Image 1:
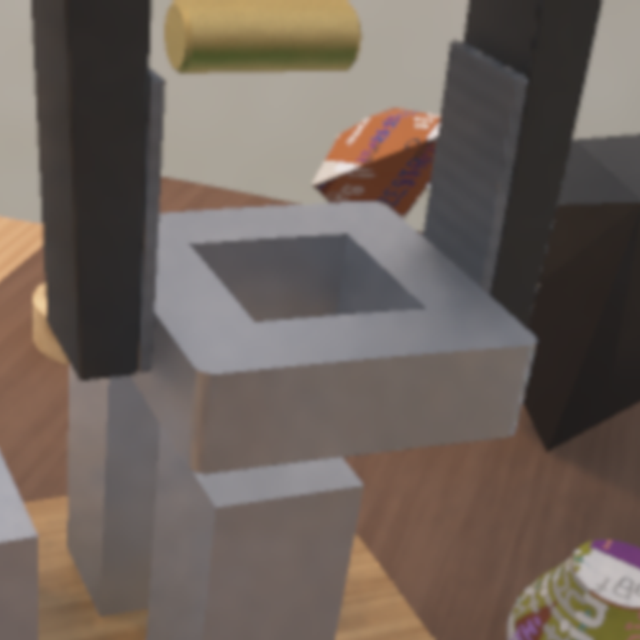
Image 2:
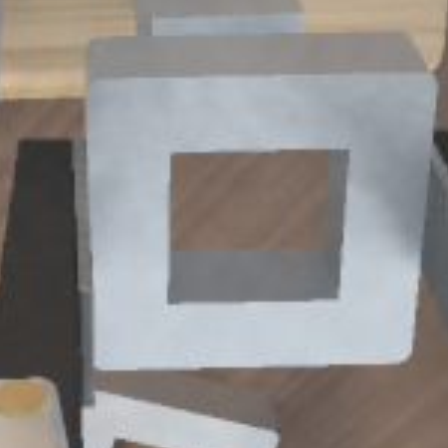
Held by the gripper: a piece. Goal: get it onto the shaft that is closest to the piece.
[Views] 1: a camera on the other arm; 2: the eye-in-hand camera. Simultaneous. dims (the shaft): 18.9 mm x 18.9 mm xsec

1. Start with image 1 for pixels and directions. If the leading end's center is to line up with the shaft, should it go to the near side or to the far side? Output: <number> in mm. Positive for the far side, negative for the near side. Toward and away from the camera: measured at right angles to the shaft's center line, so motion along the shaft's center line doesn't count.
+4.5

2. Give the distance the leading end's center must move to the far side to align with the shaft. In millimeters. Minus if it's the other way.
+4.5

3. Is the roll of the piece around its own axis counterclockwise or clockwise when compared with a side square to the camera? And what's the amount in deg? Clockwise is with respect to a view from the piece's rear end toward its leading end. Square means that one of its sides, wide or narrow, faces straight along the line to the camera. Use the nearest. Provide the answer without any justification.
Counterclockwise, 27°

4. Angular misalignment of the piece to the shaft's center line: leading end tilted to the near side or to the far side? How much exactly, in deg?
0°
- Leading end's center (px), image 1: (293, 366)
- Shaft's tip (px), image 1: (260, 452)
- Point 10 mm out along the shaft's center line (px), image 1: (268, 381)
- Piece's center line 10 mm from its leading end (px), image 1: (303, 286)
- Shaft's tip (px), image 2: (227, 84)
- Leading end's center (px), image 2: (243, 178)
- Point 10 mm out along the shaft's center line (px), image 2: (236, 120)
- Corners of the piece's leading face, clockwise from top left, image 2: (84, 36), (414, 29), (389, 307), (87, 314)
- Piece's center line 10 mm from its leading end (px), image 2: (254, 221)
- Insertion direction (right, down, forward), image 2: [-0.03, -0.41, 0.91]
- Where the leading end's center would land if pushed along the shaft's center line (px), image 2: (229, 121)
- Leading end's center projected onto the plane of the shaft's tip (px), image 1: (279, 475)
